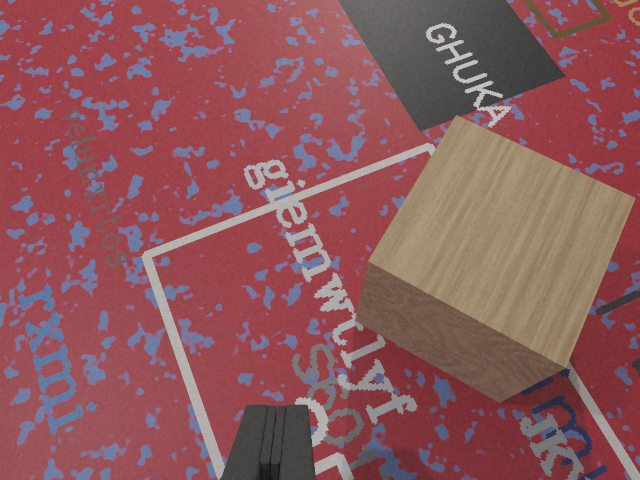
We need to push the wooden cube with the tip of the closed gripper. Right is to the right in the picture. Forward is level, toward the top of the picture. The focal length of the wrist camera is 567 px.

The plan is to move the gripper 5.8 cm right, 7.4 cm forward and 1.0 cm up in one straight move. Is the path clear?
No.

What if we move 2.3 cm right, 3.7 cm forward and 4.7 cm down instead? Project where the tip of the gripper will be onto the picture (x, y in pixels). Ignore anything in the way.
[352, 336]

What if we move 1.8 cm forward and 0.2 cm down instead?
[280, 363]
